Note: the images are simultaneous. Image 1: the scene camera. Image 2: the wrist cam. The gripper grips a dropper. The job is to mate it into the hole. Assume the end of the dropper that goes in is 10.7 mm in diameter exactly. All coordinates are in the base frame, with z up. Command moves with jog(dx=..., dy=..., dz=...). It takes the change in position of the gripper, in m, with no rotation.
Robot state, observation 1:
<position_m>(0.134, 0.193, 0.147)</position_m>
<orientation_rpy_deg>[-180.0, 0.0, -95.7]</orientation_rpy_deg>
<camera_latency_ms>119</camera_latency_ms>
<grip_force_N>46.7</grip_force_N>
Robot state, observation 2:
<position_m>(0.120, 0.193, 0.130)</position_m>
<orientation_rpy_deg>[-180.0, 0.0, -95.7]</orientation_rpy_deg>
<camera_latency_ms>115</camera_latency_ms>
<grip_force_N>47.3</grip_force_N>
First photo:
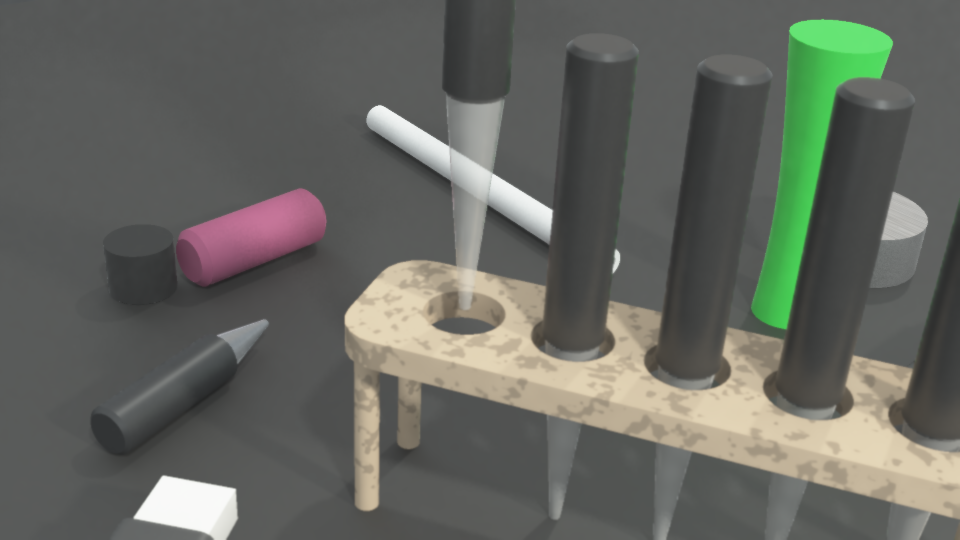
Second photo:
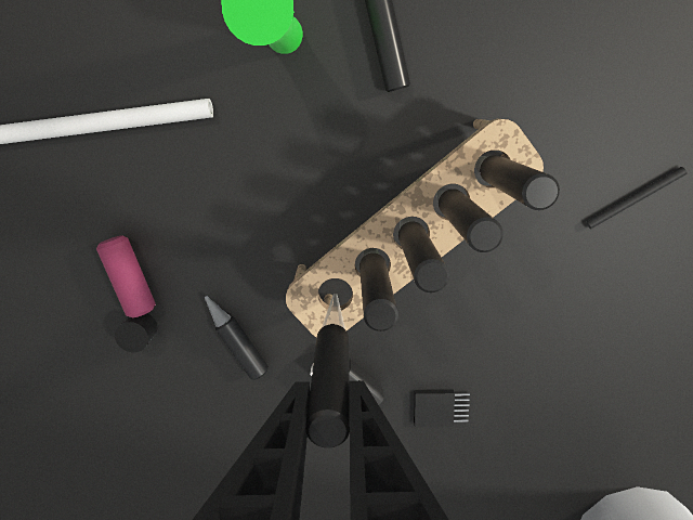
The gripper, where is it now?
(0.120, 0.193, 0.130)
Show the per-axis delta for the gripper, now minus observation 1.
(-0.014, 0.000, -0.017)
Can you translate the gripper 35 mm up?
jog(dx=0.000, dy=0.000, dz=0.035)
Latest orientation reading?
[-180.0, 0.0, -95.7]
